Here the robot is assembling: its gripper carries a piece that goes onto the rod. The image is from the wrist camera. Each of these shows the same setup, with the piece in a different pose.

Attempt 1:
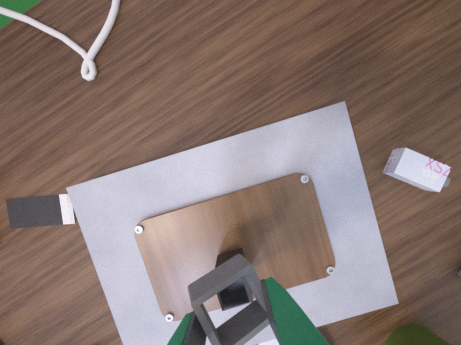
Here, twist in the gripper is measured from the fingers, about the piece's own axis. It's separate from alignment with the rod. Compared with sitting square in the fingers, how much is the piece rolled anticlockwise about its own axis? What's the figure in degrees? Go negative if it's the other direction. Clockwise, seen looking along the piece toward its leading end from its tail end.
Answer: -1
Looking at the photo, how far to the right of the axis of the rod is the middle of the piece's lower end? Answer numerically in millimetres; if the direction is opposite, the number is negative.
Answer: -3.3
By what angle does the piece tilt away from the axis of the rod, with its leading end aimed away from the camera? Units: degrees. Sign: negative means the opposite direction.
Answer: +6
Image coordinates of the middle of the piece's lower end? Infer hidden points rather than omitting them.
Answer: [226, 293]
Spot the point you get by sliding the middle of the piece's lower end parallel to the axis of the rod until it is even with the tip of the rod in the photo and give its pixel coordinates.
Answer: [227, 286]
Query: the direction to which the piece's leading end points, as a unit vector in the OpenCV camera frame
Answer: [-0.32, 0.02, 0.95]
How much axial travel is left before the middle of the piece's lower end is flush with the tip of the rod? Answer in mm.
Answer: 6.3 mm

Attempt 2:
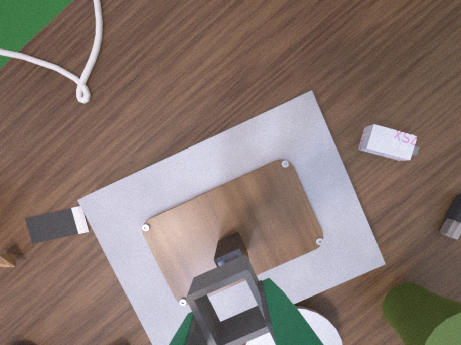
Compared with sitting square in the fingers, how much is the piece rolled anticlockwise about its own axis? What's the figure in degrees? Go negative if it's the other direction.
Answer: 0
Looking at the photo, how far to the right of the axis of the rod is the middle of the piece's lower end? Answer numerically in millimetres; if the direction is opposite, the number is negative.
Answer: 0.0
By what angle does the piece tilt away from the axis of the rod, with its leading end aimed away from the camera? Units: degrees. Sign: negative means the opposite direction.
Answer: 0
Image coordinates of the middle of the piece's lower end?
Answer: [231, 291]
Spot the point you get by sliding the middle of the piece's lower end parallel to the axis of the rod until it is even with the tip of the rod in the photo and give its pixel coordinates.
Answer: [232, 268]
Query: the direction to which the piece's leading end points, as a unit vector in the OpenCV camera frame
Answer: [0.00, -0.07, 1.00]
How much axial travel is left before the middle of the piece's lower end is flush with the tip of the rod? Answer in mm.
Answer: 24.3 mm

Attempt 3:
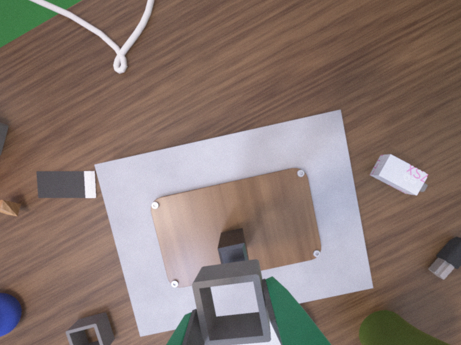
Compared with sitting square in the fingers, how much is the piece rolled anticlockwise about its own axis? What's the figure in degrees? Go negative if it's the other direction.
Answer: -14
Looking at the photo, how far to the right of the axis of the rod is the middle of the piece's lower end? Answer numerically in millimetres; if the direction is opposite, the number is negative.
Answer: +0.6
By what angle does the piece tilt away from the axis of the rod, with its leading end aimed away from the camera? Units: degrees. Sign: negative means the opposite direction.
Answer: +1
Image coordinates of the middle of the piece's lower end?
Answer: [234, 291]
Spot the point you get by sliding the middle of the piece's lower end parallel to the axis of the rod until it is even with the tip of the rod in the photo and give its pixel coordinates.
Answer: [234, 263]
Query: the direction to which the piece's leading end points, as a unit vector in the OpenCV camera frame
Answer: [0.11, -0.05, 0.99]
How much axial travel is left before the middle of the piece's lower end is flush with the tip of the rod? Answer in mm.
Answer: 29.4 mm

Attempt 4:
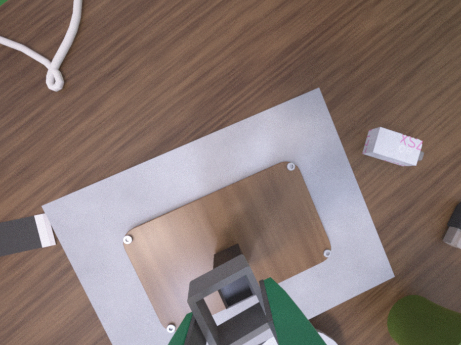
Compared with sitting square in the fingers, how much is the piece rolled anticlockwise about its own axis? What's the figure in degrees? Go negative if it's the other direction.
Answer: 0
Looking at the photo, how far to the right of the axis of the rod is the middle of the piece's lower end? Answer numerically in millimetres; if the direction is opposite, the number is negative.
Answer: -3.6
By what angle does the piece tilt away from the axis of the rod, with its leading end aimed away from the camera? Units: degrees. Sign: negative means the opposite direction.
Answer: +1
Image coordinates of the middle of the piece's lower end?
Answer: [228, 293]
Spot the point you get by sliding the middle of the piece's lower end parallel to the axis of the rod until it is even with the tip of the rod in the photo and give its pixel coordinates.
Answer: [228, 290]
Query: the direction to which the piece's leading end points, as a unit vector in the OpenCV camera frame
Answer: [-0.16, 0.00, 0.99]
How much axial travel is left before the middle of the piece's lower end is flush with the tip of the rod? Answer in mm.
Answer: 2.4 mm

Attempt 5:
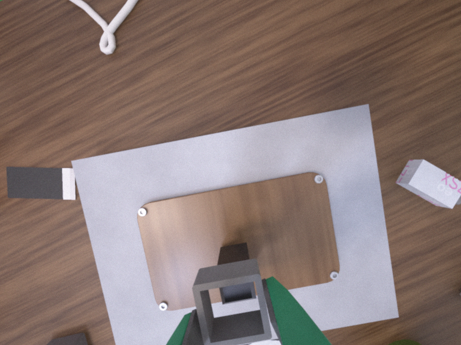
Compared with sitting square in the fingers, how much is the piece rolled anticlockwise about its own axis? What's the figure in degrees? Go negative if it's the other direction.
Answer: -14
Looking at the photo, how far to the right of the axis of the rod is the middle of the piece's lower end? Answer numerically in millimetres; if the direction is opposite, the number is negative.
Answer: -1.8
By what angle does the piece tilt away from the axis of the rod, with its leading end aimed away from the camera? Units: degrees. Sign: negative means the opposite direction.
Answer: 0
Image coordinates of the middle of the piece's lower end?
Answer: [232, 291]
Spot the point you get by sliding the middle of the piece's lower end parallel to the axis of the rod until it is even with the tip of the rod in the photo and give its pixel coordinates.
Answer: [232, 289]
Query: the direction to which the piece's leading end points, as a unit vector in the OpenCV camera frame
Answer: [0.01, -0.07, 1.00]
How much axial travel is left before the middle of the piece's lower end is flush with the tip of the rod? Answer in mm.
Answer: 1.5 mm

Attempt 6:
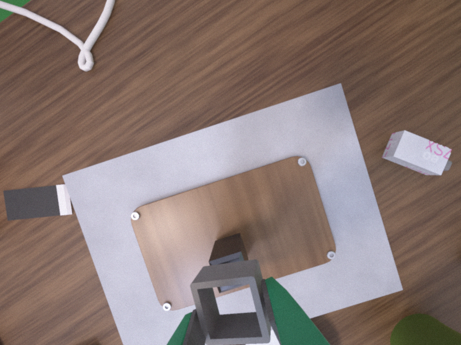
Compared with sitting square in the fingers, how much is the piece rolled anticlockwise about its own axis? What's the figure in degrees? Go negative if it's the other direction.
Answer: -11
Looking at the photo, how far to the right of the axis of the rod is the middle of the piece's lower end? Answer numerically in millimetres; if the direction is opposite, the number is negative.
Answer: +3.4
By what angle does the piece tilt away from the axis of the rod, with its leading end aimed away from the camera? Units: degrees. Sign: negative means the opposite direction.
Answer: -4
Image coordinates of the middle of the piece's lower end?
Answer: [236, 290]
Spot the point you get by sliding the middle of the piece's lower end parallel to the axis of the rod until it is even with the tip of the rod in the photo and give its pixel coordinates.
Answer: [236, 286]
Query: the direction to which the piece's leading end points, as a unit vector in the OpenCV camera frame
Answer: [0.21, -0.10, 0.97]
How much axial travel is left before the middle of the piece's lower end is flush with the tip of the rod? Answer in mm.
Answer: 3.4 mm

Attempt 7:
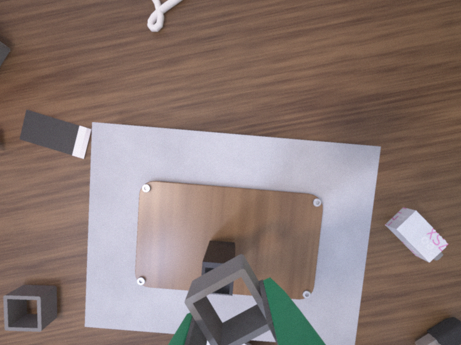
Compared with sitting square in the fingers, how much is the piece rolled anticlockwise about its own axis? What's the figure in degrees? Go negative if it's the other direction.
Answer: +5
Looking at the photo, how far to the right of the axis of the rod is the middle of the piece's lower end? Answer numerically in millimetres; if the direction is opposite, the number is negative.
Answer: +7.9
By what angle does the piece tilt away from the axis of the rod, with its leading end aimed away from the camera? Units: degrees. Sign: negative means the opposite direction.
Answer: 0
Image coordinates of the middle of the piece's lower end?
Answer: [231, 292]
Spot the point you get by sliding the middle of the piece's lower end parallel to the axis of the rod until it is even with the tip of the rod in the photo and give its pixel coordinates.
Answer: [231, 283]
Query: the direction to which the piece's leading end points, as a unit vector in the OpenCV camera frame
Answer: [0.00, -0.07, 1.00]
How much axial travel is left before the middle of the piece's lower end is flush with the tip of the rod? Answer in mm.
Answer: 7.9 mm

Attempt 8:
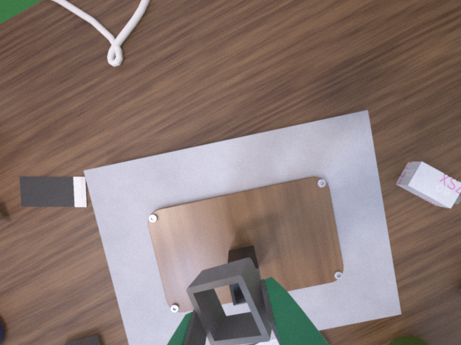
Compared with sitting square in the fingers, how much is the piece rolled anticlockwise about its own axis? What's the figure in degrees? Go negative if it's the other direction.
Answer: -1
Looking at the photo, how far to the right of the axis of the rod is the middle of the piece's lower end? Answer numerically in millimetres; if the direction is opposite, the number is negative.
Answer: -5.2
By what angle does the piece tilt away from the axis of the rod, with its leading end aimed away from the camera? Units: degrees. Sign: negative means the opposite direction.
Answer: -4
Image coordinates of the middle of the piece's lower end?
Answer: [236, 290]
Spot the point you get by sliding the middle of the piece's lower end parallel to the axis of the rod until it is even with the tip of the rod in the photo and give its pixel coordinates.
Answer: [236, 282]
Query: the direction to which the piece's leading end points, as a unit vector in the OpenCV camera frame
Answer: [0.32, -0.15, 0.93]
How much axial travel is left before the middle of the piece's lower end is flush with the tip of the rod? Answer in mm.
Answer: 7.2 mm
